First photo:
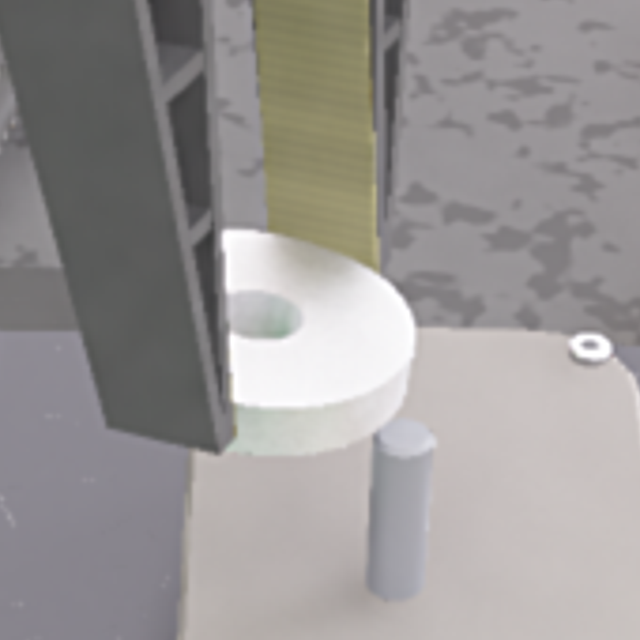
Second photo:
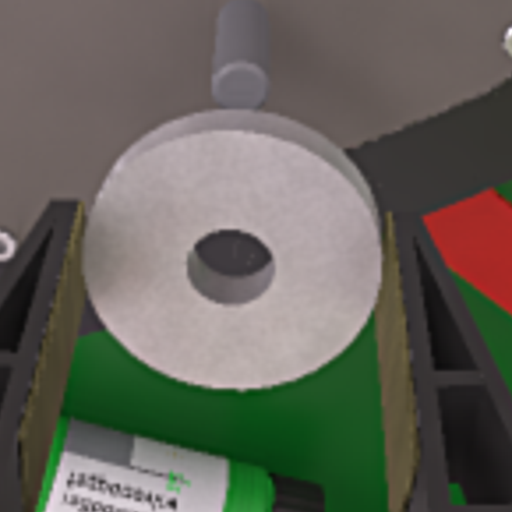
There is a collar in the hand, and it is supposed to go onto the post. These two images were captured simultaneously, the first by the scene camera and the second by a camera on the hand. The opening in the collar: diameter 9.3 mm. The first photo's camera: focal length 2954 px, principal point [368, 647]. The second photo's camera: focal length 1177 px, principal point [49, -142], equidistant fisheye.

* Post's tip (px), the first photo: [403, 433]
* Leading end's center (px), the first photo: [251, 365]
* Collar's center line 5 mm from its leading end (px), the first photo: [256, 324]
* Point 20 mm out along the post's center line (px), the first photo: [413, 264]
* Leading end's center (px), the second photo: [235, 240]
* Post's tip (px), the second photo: [240, 90]
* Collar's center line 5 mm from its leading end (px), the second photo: [231, 263]
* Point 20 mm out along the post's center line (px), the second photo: [236, 188]
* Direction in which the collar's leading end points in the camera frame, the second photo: [0.23, -0.18, 0.96]
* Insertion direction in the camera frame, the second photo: [0.17, -0.25, 0.95]
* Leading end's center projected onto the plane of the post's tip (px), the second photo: [236, 227]
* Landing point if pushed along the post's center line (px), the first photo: [250, 387]
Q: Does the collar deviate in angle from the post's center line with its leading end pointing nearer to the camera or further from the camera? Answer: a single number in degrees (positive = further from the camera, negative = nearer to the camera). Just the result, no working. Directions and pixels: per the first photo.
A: -1.4
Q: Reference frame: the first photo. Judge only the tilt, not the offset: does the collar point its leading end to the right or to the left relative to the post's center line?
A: Left
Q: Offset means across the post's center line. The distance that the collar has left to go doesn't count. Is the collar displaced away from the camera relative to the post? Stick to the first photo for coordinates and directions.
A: Yes
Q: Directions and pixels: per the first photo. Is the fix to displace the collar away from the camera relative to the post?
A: No
